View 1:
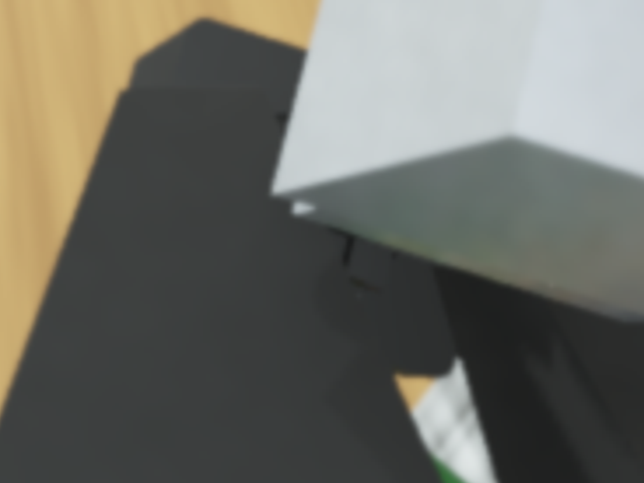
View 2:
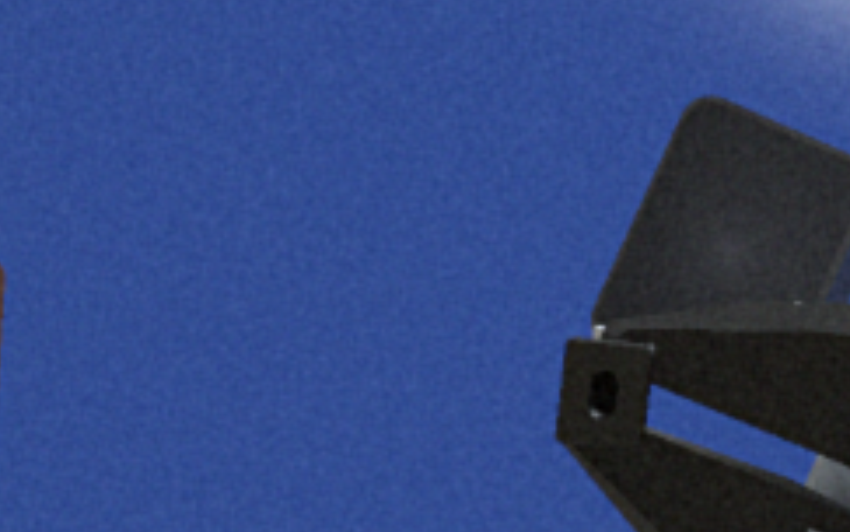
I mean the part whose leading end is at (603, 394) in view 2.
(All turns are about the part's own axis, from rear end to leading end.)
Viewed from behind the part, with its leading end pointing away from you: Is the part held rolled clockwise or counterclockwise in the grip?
Clockwise

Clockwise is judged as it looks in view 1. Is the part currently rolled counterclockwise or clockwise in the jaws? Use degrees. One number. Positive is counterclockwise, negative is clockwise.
-18

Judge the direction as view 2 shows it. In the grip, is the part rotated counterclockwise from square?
Yes
